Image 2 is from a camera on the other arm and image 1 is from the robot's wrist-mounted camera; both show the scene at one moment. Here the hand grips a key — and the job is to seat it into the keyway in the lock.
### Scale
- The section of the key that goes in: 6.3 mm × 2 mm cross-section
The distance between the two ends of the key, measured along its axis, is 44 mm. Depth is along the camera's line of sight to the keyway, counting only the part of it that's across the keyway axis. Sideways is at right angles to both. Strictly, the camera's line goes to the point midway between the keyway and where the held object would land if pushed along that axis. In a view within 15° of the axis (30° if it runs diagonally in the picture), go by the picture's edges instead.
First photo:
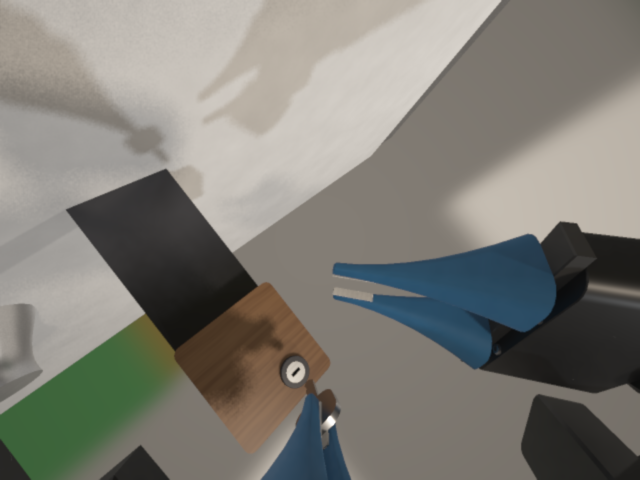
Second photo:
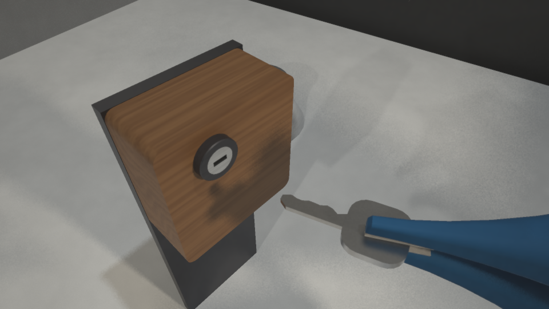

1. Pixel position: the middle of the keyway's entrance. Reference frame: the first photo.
(295, 372)
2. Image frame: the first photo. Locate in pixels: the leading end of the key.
(308, 382)
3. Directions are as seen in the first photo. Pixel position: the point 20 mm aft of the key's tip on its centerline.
(313, 400)
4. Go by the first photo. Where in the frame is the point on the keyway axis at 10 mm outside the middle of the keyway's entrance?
(300, 373)
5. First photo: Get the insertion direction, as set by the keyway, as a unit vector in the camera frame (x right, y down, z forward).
[-0.38, 0.32, 0.87]
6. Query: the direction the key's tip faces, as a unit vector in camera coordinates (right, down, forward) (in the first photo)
[-0.16, 0.11, 0.98]
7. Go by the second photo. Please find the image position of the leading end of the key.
(281, 198)
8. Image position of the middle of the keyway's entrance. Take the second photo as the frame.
(220, 160)
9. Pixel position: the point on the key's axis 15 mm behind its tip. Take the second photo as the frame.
(322, 212)
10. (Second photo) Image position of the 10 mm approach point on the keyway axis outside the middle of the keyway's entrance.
(237, 174)
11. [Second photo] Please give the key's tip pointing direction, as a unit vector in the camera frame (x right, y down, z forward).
[-0.91, -0.28, 0.32]
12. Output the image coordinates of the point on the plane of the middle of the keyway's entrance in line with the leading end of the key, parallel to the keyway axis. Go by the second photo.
(226, 156)
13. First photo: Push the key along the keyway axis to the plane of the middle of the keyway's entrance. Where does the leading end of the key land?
(292, 375)
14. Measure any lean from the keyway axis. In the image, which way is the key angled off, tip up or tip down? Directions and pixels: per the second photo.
Tip down
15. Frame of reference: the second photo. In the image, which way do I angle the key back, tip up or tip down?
Tip up
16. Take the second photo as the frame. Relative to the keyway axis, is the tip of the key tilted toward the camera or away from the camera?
toward
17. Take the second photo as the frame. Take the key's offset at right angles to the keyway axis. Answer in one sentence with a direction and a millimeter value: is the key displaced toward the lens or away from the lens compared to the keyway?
It is displaced 1.5 mm away from the lens.
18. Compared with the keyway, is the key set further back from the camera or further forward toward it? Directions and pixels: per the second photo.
Further back
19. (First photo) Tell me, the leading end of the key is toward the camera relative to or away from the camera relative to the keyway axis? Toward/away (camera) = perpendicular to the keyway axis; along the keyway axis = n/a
toward
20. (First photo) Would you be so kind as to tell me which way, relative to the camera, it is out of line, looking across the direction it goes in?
Toward the camera
